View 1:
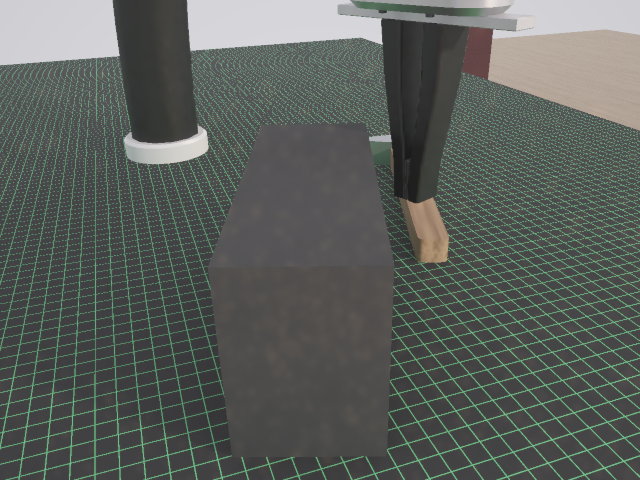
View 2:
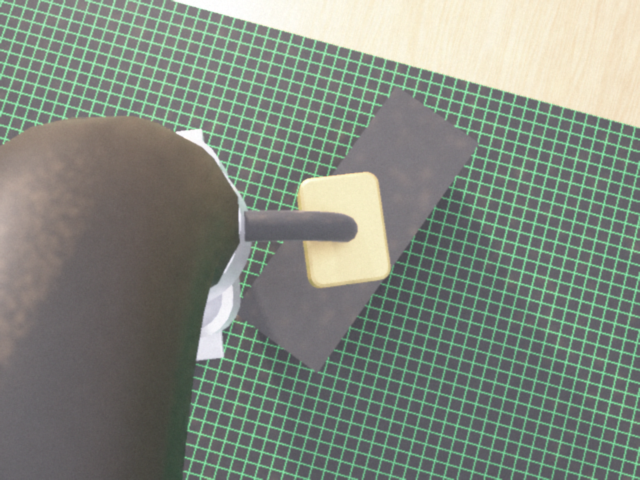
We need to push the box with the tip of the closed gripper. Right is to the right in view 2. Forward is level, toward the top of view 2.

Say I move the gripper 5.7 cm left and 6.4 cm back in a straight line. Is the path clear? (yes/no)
yes
